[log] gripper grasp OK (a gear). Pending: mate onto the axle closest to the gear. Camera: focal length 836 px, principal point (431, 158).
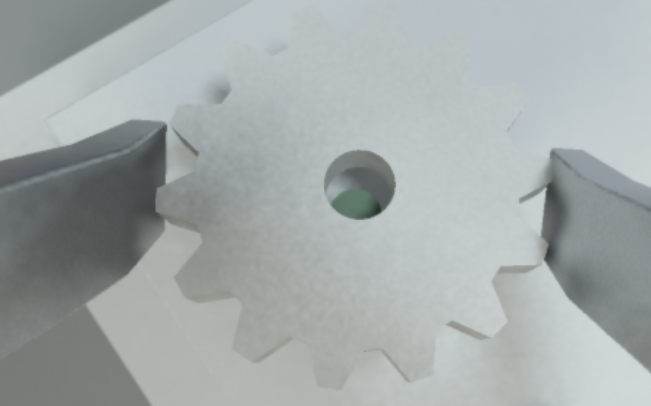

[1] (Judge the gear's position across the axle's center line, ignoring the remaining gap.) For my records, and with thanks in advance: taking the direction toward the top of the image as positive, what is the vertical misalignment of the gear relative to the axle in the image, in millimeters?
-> +2 mm
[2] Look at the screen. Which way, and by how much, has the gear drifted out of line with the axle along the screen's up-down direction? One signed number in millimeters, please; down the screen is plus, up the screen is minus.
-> -2 mm
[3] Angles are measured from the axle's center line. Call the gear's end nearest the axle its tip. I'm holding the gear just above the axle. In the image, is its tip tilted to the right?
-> Yes
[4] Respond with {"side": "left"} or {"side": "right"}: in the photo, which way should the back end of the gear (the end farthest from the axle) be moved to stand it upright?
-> {"side": "right"}
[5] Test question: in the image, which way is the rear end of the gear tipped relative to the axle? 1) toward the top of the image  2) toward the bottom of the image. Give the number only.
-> 1
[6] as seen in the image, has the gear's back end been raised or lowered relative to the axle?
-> it's been raised.
